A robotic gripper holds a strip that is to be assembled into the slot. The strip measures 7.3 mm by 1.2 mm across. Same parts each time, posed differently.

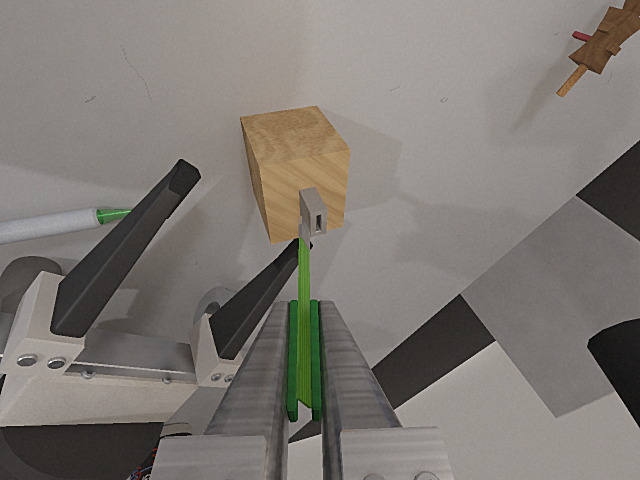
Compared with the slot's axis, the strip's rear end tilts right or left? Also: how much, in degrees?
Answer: Left, 16°

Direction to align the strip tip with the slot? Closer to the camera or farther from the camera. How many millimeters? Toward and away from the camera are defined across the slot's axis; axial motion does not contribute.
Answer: Farther, 4 mm

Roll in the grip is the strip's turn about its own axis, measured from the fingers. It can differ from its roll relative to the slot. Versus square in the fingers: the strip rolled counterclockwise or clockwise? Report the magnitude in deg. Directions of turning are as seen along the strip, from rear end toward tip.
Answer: Counterclockwise, 20°

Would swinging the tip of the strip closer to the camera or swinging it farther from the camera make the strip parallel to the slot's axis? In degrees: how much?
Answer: Closer, 8°
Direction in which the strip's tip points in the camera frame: [-0.04, -0.71, 0.70]

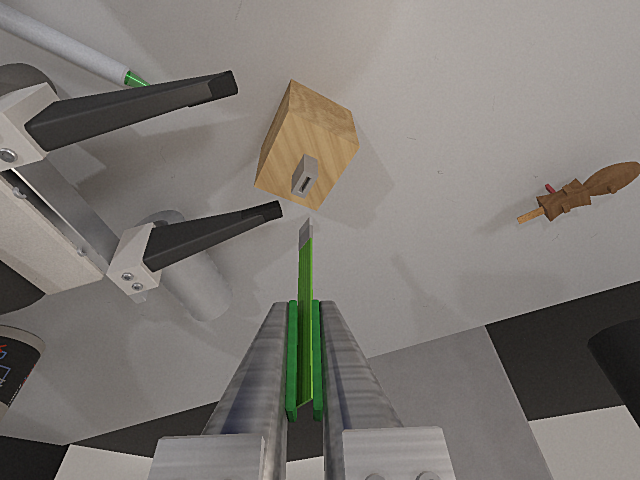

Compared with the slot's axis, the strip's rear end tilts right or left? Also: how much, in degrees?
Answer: Left, 1°

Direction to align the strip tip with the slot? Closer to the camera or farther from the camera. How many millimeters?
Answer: Farther, 2 mm

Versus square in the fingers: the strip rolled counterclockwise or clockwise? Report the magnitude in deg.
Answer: Clockwise, 31°

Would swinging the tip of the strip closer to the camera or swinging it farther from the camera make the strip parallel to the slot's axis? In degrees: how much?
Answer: 0°
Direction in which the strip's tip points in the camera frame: [-0.02, -0.71, 0.70]

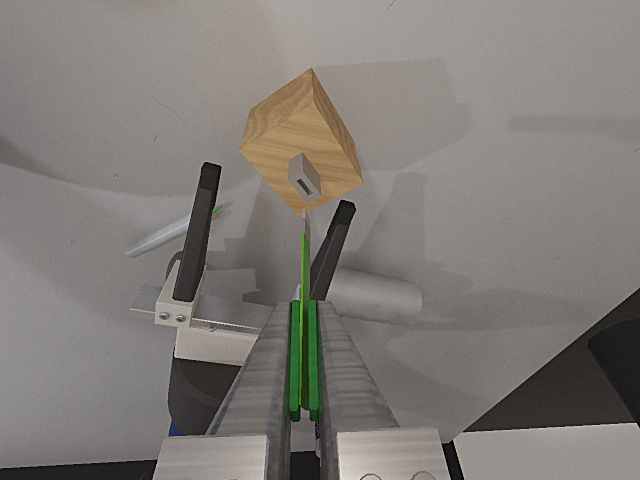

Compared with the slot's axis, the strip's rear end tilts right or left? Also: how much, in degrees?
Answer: Left, 1°

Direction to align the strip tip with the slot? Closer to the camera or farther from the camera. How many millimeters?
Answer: Closer, 2 mm

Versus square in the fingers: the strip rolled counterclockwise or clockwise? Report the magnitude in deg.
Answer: Counterclockwise, 13°

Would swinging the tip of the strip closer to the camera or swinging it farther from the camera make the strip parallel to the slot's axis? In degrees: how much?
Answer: Farther, 6°
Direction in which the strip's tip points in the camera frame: [-0.02, -0.79, 0.62]

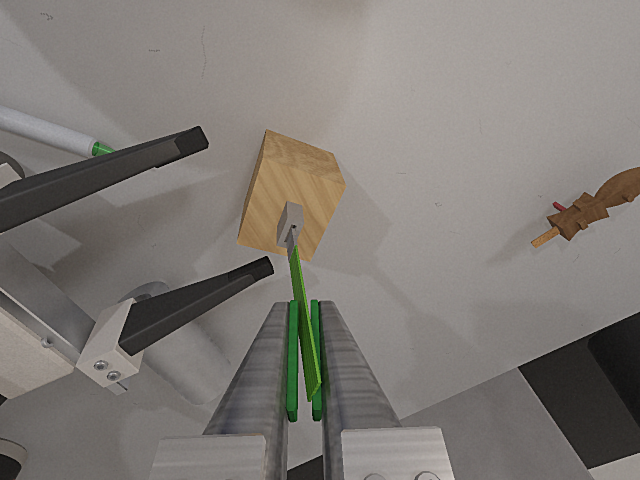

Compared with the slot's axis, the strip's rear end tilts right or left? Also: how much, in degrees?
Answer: Right, 3°

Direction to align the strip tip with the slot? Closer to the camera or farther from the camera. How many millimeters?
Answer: 0 mm

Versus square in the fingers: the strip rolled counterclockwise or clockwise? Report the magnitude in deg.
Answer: Clockwise, 18°

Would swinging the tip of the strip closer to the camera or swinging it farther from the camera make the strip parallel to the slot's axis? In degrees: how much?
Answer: 0°
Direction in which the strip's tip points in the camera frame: [-0.16, -0.57, 0.80]

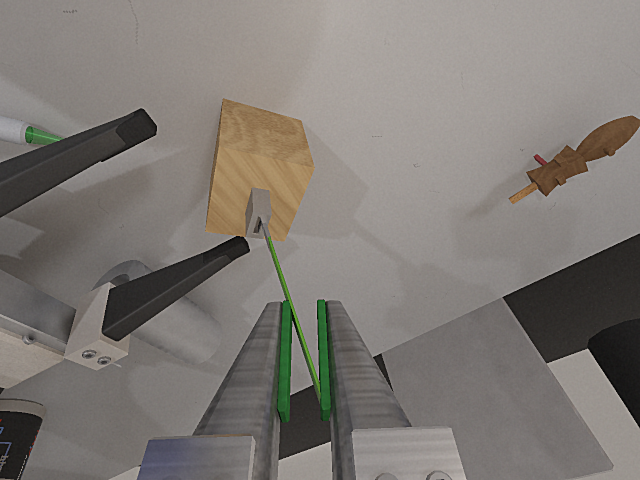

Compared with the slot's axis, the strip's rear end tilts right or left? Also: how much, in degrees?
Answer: Right, 10°

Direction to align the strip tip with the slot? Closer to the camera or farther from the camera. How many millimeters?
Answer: Farther, 3 mm

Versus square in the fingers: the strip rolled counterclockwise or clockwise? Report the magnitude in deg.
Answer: Clockwise, 1°

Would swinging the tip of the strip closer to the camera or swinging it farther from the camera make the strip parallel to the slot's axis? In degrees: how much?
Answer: Farther, 2°
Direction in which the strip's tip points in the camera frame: [-0.34, -0.73, 0.60]

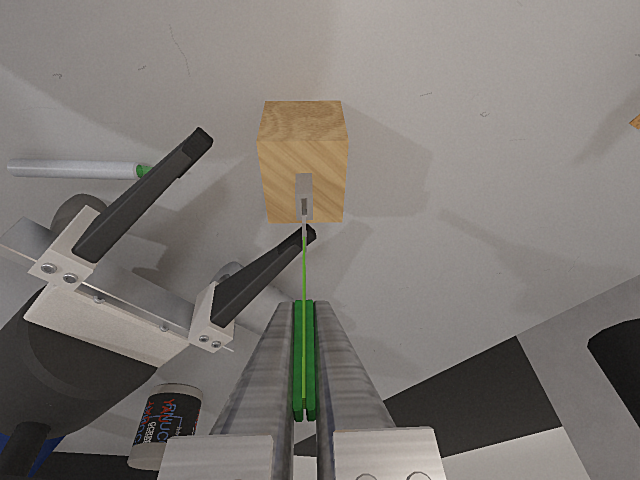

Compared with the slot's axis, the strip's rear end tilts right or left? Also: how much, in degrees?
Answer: 0°

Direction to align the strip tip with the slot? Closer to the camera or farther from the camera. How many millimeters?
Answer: 0 mm

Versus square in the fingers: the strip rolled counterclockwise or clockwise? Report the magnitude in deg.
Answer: 0°

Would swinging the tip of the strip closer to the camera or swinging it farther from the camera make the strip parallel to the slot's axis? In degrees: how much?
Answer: 0°
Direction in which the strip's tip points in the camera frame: [-0.04, -0.71, 0.70]

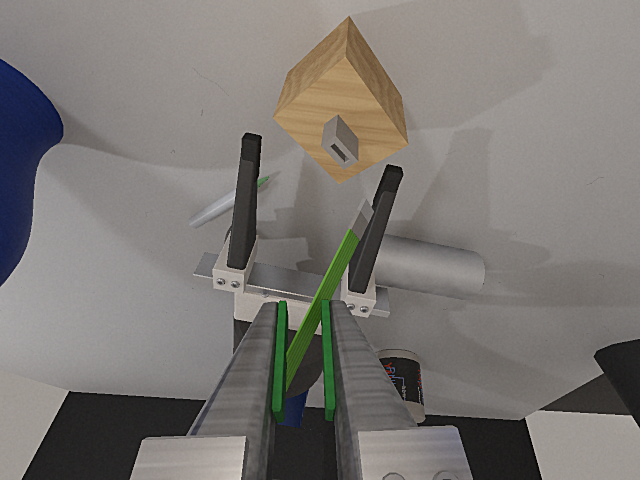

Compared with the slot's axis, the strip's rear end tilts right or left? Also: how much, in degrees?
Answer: Left, 23°

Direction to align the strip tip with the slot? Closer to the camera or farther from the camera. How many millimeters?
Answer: Closer, 1 mm

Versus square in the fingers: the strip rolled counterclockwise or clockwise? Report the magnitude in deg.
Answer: Counterclockwise, 31°

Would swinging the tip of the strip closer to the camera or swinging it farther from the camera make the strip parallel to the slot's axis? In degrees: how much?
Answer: Farther, 21°
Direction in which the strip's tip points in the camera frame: [0.45, -0.87, 0.22]

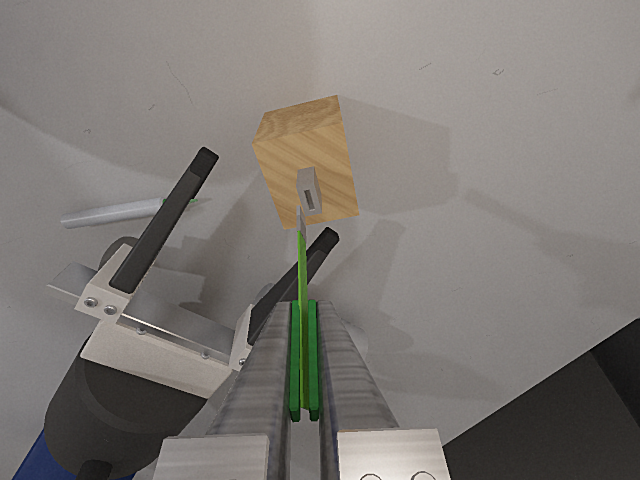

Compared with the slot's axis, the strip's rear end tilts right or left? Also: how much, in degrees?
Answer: Right, 4°

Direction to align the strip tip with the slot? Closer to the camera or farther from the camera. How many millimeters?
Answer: 0 mm

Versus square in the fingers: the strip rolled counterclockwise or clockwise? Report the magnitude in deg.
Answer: Counterclockwise, 13°

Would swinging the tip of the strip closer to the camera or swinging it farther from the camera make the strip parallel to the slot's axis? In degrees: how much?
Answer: Farther, 16°
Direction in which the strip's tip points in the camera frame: [-0.05, -0.82, 0.57]
